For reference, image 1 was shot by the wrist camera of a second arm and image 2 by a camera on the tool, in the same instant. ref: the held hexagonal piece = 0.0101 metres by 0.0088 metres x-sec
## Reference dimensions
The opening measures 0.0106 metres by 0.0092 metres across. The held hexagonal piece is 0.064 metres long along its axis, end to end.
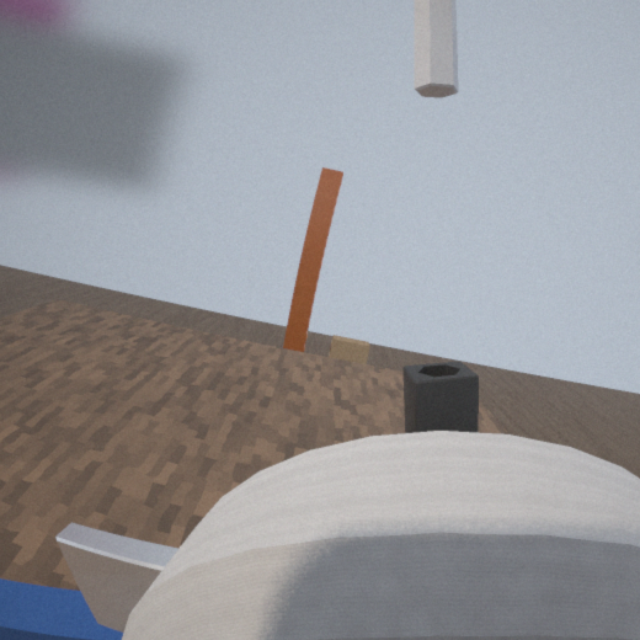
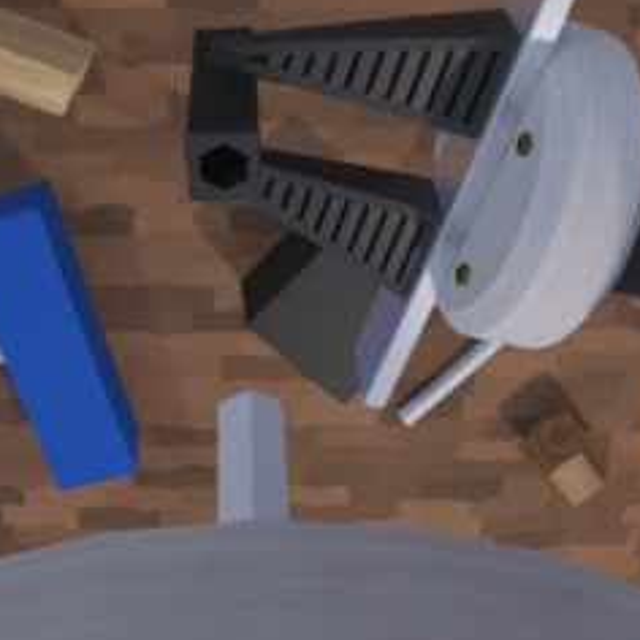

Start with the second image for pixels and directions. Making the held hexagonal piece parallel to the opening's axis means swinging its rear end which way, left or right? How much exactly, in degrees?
0°
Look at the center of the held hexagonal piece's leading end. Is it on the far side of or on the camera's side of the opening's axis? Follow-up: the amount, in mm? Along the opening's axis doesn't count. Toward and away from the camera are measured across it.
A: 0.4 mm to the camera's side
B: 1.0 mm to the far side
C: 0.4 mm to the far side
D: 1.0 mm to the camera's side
B
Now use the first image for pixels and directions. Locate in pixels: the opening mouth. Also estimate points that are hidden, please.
(439, 370)
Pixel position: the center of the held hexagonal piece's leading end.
(436, 92)
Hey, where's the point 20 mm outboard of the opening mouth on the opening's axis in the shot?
(438, 286)
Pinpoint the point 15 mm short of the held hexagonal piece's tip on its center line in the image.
(435, 33)
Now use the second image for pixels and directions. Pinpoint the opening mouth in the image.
(223, 167)
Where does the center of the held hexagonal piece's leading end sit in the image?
(250, 413)
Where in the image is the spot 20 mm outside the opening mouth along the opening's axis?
(223, 227)
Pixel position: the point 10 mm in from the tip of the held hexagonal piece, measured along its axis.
(251, 467)
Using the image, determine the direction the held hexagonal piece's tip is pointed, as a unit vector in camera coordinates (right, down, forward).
[-0.03, -0.62, 0.78]
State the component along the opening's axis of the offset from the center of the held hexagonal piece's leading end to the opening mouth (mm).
64.0
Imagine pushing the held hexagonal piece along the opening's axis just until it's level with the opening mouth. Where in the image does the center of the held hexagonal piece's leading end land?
(245, 171)
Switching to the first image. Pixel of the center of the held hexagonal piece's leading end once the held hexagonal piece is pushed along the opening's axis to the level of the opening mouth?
(440, 375)
